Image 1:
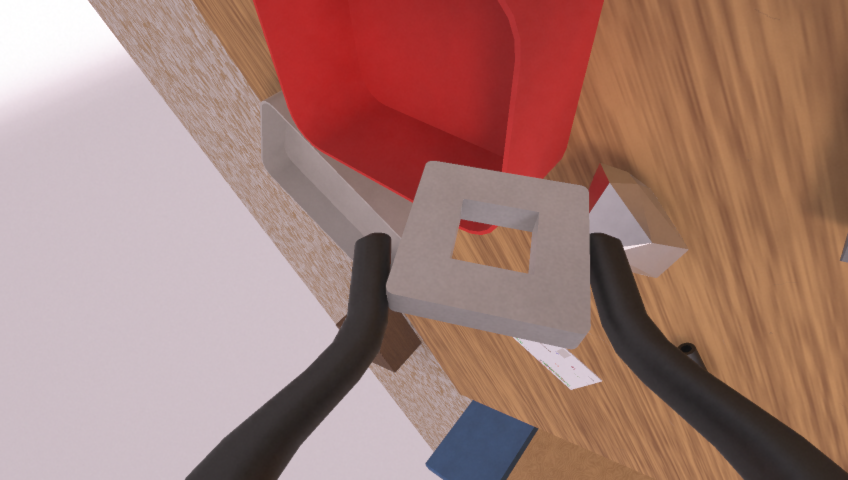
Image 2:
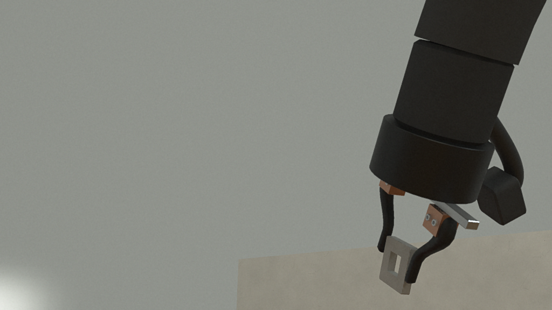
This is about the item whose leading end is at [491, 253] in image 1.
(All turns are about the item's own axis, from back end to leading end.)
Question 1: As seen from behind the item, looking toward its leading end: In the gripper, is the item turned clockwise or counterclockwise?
Clockwise
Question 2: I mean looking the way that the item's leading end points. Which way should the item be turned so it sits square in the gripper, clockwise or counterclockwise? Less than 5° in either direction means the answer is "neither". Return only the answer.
Counterclockwise
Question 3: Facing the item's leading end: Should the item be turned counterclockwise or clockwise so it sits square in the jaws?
Clockwise
